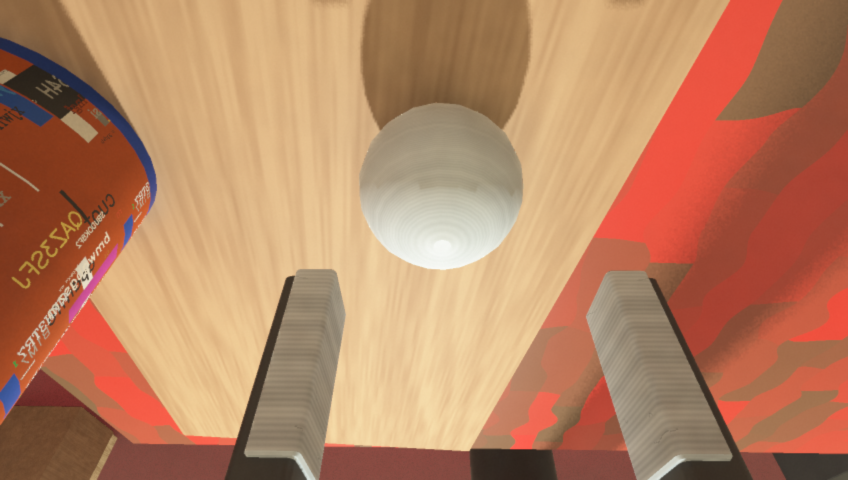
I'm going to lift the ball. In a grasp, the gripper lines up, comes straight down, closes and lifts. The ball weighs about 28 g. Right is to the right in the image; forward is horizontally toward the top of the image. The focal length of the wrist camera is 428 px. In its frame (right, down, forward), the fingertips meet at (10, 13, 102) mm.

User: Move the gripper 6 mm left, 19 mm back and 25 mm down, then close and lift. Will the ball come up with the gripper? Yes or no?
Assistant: No

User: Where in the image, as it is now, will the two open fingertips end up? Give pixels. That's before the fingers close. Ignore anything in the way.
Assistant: (342, 266) and (536, 267)

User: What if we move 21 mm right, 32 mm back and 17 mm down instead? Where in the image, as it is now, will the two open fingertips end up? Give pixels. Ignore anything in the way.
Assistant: (428, 313) and (617, 314)

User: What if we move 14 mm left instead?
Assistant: (282, 293) and (535, 294)

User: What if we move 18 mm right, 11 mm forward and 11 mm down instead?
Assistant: (416, 229) and (669, 230)
